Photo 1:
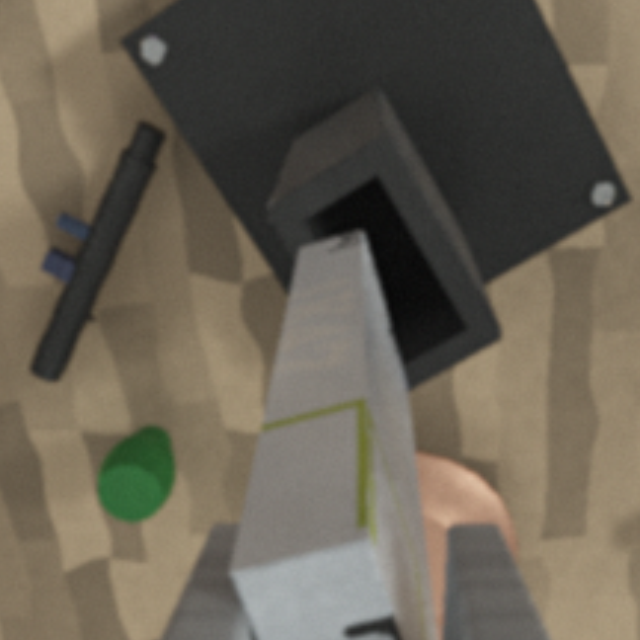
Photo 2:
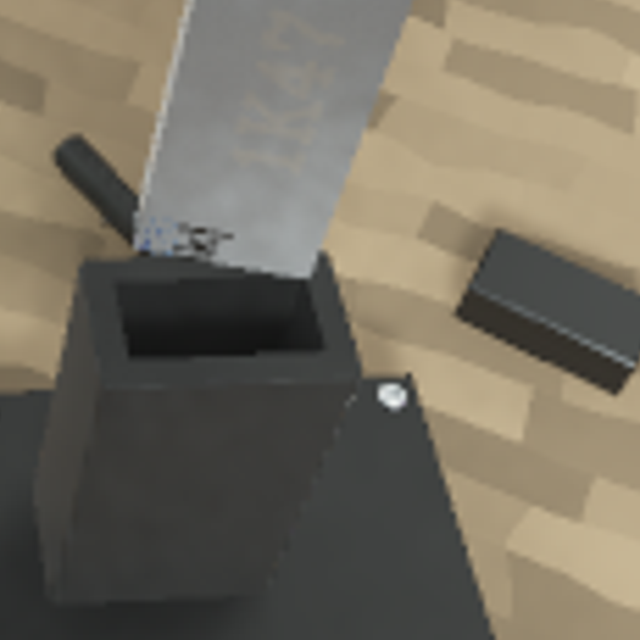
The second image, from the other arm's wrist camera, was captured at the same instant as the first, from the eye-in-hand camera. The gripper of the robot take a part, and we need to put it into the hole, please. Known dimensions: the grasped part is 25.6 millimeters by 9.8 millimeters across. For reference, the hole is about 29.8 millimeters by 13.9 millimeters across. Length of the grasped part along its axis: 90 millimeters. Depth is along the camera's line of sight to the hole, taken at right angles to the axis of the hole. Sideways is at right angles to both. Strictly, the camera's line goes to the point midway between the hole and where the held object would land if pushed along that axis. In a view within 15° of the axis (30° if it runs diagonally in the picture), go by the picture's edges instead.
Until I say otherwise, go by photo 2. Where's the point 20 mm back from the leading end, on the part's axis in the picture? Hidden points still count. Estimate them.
(247, 156)
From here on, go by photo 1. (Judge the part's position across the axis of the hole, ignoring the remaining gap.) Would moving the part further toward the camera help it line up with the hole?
Yes
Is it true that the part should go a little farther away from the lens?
No
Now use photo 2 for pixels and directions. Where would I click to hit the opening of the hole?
(218, 316)
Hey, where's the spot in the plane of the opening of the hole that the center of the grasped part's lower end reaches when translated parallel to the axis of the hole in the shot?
(209, 281)
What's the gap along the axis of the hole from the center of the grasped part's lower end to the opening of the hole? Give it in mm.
11.3 mm
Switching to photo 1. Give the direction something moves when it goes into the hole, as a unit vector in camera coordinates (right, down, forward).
[0.00, -0.43, 0.90]
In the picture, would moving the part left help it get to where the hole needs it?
No
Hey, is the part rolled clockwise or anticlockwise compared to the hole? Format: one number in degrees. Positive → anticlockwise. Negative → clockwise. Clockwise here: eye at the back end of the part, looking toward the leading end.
-15
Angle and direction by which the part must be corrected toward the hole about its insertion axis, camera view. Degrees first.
15° counterclockwise
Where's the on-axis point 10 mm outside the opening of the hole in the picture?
(389, 293)
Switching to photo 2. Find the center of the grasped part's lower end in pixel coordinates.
(222, 238)
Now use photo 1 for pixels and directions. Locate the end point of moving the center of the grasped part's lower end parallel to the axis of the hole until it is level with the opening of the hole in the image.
(355, 296)
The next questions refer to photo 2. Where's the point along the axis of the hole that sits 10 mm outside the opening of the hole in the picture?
(230, 279)
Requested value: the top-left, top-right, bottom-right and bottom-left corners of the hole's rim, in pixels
(113, 282), (305, 274), (327, 351), (128, 360)
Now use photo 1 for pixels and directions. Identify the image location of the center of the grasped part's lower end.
(355, 317)
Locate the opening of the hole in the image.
(387, 276)
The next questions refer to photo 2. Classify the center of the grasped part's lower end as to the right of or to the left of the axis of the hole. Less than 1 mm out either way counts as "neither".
left
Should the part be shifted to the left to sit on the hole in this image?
No
